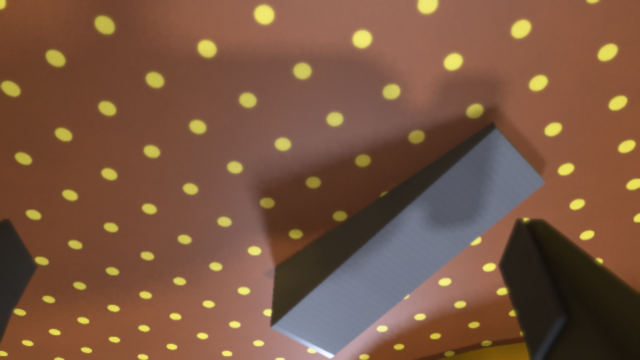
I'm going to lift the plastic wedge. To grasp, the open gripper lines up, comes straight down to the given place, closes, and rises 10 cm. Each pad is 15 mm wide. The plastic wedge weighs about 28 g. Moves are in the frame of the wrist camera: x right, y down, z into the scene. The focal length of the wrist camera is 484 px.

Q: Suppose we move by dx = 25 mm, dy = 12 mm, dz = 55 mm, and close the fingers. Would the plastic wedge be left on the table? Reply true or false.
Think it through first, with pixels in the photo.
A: Open fingertips: [209, 257] and [517, 257]
Their height above the table: 7 mm
Way in: clear.
The fingers overlap it by 14 mm from their tips.
Width at the pads: 43 mm
Once gripped, the pads press on it about 5° from head-on.
Weight: about 28 g
Center of mass: [372, 261], 2 mm horizontally from the middle of where it's gripped
The pads can hold that.
Answer: false

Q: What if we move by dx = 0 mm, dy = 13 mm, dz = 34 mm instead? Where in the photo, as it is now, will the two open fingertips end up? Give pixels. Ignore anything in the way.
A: [101, 274] and [458, 274]
